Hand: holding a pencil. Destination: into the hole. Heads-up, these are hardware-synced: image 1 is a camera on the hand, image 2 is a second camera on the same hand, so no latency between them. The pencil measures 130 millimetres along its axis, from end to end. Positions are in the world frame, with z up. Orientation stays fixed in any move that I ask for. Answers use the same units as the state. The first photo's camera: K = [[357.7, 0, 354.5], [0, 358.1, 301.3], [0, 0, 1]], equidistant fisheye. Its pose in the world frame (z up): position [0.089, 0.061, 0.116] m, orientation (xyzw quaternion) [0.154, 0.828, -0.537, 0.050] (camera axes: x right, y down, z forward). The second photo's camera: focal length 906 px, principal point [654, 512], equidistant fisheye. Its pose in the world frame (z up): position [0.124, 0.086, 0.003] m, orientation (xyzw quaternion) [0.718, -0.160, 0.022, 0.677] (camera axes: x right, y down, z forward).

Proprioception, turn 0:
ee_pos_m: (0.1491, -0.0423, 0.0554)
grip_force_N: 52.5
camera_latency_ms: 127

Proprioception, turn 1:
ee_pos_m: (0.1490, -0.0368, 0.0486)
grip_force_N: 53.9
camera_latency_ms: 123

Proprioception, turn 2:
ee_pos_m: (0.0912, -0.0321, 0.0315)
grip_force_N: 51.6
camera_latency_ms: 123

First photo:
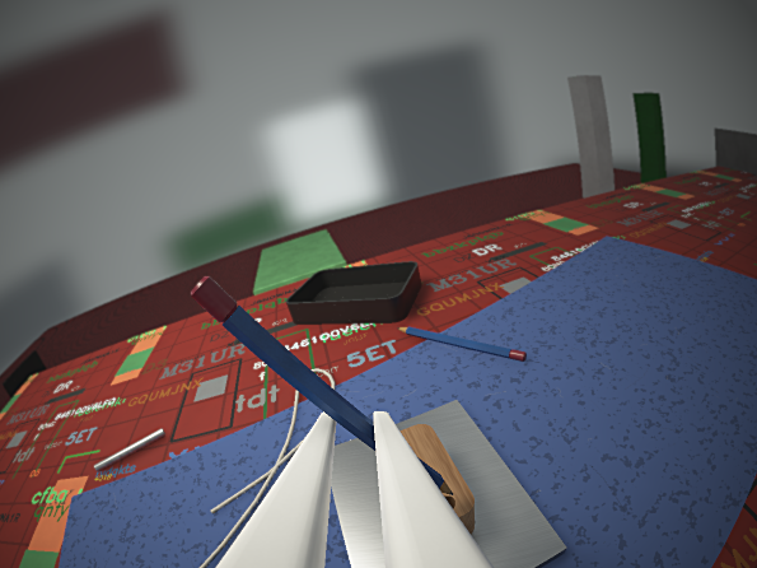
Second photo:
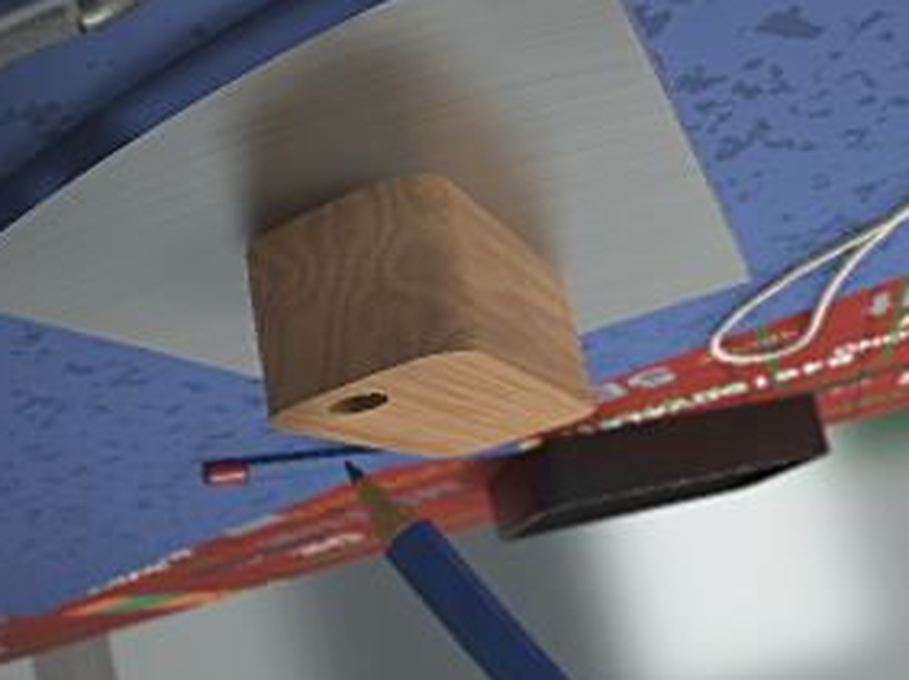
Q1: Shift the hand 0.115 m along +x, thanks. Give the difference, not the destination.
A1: (0.1150, 0.0000, 0.0000)
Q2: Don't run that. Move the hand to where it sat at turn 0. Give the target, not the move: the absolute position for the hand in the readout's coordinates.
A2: (0.1491, -0.0423, 0.0554)
